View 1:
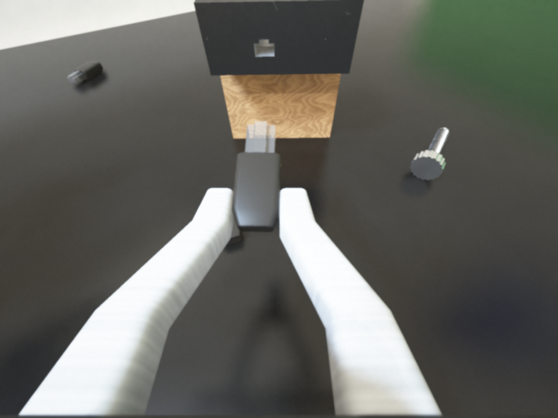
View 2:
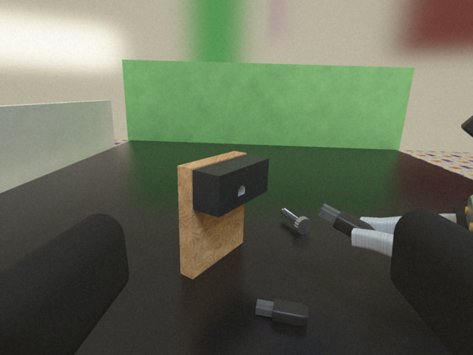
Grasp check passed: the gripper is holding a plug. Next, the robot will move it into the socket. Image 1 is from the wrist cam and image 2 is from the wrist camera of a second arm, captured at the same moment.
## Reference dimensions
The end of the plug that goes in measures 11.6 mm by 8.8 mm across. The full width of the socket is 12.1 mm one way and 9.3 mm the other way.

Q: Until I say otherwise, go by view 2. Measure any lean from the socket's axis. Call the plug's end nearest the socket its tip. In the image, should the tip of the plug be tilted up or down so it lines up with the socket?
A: down

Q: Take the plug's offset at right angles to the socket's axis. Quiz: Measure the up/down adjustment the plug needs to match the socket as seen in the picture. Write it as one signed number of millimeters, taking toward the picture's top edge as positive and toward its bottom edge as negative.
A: -1 mm

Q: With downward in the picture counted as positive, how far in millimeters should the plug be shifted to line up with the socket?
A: +1 mm

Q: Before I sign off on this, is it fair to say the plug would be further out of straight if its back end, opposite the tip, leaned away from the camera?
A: Yes

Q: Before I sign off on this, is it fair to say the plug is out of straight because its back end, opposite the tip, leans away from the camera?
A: Yes

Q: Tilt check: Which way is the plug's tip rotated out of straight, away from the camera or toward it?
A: The tip is rotated 5° toward the camera.

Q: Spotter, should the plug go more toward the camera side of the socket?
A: Yes

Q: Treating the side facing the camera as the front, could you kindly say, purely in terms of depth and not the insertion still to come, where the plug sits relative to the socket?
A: Behind it
